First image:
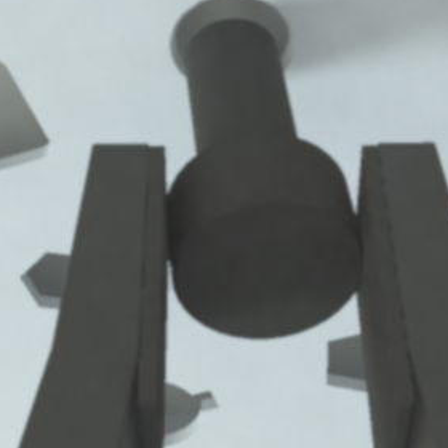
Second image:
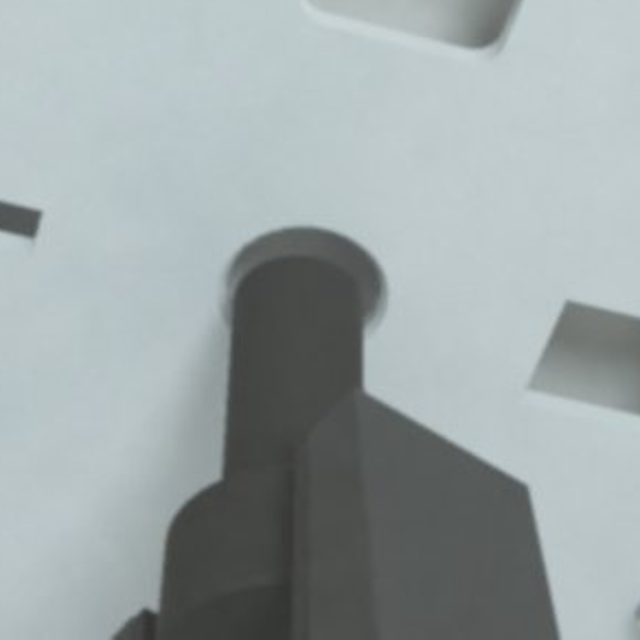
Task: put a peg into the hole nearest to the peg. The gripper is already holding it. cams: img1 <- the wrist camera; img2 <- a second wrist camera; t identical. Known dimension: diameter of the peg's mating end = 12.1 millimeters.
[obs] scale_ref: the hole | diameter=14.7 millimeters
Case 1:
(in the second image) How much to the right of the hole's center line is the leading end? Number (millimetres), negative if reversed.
-0.5
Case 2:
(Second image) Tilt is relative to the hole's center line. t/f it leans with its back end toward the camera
false
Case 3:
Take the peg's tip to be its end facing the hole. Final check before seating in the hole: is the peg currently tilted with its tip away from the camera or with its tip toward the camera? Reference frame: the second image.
It is tilted with its tip 6° toward the camera.
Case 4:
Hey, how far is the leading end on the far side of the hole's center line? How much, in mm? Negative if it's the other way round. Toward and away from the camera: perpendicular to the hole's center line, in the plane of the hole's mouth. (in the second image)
-0.5
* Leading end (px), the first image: [231, 58]
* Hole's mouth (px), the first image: [232, 45]
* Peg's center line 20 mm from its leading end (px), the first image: [248, 156]
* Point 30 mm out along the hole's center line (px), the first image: [236, 207]
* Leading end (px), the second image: [297, 304]
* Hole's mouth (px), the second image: [303, 295]
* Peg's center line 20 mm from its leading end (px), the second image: [293, 468]
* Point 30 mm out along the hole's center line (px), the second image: [300, 526]
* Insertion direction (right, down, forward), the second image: [0.00, -0.50, 0.86]
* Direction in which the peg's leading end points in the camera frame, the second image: [0.01, -0.59, 0.81]
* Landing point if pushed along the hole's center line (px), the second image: [298, 291]
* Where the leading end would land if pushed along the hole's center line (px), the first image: [231, 49]
